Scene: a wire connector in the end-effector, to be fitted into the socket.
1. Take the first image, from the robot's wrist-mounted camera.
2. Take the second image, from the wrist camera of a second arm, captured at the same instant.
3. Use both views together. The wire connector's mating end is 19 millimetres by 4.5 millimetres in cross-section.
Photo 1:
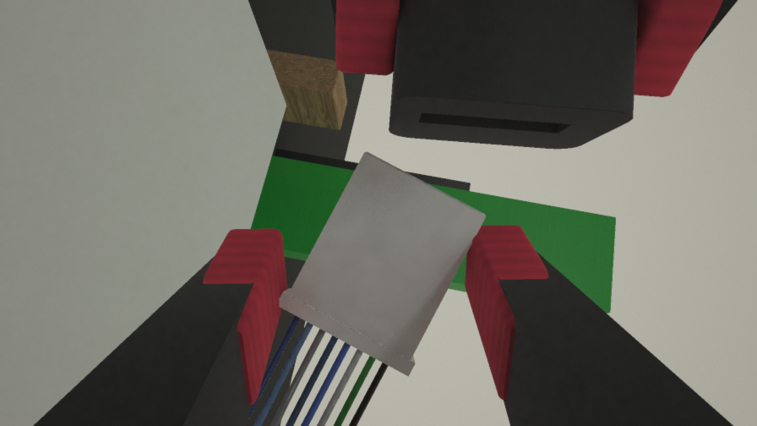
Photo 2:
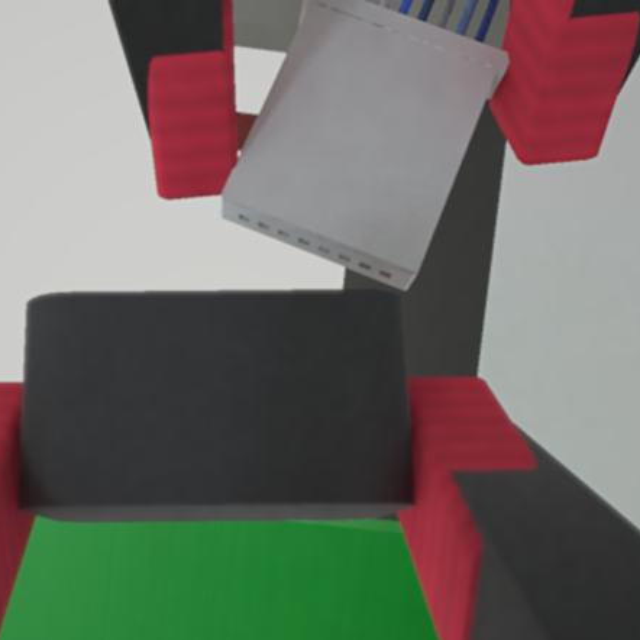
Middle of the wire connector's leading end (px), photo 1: [424, 184]
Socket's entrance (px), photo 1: [492, 123]
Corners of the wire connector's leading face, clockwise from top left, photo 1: [365, 150], [487, 214], [480, 215], [366, 155]
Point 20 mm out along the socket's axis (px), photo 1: [483, 270]
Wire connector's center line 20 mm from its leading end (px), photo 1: [358, 308]
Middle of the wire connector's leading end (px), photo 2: [314, 246]
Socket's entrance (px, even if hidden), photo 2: [225, 324]
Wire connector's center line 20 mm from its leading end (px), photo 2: [389, 70]
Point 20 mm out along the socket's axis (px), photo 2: [223, 112]
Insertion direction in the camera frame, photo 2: [0.01, 0.97, -0.22]
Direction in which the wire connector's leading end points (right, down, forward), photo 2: [-0.39, 0.89, -0.23]
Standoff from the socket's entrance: 8.5 mm
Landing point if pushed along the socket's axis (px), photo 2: [317, 335]
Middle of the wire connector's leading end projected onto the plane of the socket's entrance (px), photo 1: [428, 125]
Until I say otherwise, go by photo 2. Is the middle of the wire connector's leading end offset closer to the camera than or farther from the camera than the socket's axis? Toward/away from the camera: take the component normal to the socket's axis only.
Farther
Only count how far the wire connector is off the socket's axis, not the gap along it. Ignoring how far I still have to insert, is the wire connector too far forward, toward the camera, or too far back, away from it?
It's too far back.
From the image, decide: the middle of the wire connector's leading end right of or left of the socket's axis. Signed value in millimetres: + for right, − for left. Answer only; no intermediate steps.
8.0
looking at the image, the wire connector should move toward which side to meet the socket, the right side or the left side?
the left side
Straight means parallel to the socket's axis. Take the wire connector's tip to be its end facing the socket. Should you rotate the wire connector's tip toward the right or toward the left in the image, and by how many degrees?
Toward the right, 23.5°
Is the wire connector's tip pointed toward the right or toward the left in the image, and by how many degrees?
Toward the left, 23.5°
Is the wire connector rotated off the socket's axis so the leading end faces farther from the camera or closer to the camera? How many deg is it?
Closer, 3.5 deg
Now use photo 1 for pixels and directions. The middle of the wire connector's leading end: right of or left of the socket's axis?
Left
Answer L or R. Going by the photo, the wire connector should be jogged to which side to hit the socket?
R
